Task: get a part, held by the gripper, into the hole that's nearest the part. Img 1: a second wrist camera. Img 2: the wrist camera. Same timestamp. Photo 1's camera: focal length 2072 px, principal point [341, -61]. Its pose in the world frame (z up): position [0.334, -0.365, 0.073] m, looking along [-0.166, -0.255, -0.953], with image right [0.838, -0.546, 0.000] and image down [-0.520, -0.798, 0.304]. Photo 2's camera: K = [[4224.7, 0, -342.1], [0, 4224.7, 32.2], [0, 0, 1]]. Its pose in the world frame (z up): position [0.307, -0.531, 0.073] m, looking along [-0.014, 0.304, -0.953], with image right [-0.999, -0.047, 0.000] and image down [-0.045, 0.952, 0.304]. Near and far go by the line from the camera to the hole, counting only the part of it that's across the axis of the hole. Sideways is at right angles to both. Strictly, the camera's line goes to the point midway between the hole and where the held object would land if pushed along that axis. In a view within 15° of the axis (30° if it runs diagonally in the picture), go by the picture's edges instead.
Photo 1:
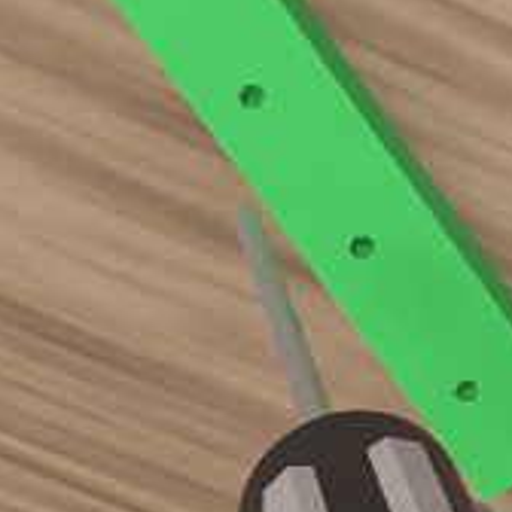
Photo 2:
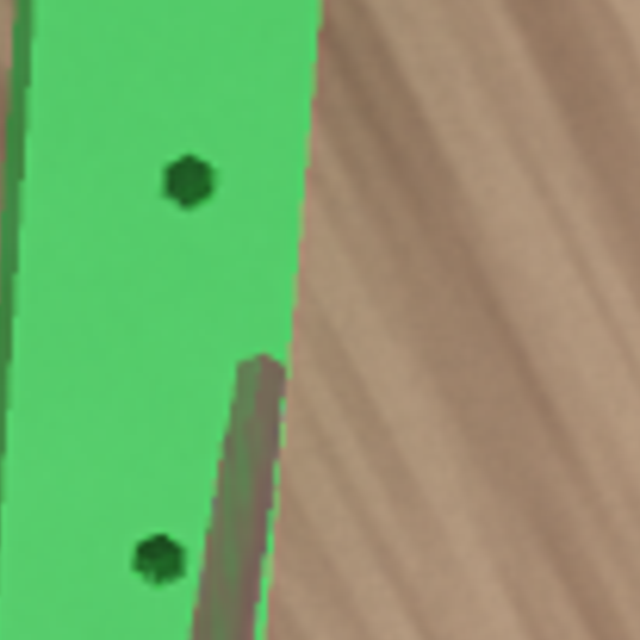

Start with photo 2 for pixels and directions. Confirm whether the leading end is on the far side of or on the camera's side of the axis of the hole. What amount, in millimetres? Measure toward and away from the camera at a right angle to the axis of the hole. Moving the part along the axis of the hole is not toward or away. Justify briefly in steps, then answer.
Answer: Photo 2: leading end at [261, 376], hole at [189, 181]
Photo 1: leading end at [245, 214], hole at [252, 97]
Let g be the gap along the axis, d the offset away from photo 2's camera, and s the offset to the right in photo 2
s ≈ 0.2 mm
In photo 2 it looks 11.3 mm out along the axis: 0.36 g + 0.93 d = 11.3
In photo 1 it looks 13.2 mm out along the axis: 0.38 g - 0.42 d + 0.82 s = 13.2
Solving: g = 33.4 mm, d = -0.8 mm
Answer: camera's side, 0.8 mm
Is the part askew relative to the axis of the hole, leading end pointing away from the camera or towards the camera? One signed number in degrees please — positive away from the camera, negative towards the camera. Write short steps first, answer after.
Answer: Leading end at [261, 376]
20 mm back along its center line: [239, 520]
If it were straight, that would be at [315, 528]
The difference has a component of 28.2 px towards the camera
At about 18.14 px/mm, that's 28.2 / 18.14 = 1.6 mm
Its tail end leans asin(1.6 / 20) = 5° that way, so its leading end points away from the camera
Answer: 5
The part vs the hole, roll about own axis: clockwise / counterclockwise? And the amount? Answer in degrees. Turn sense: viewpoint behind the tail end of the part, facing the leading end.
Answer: Unclear from this view: somewhere between 17° clockwise and 14° counterclockwise. A closer look or another angle would help.
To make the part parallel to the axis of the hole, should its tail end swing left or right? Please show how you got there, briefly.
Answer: Leading end at [261, 376]
20 mm back along its center line: [239, 520]
If it were straight, that would be at [315, 528]
The difference has a component of 69.2 px left
At about 19.97 px/mm, that's 69.2 / 19.97 = 3.5 mm
Its tail end leans asin(3.5 / 20) = 10° that way, so its leading end points right
Answer: right
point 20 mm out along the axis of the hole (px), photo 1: [245, 160]
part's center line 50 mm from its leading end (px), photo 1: [309, 397]
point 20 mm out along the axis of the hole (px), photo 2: [231, 298]
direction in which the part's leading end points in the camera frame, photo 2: [0.19, -0.29, 0.94]
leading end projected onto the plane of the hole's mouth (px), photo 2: [188, 169]
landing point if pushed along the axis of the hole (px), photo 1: [256, 101]
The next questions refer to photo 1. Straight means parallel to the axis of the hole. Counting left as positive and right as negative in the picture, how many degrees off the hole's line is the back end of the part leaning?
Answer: -9°
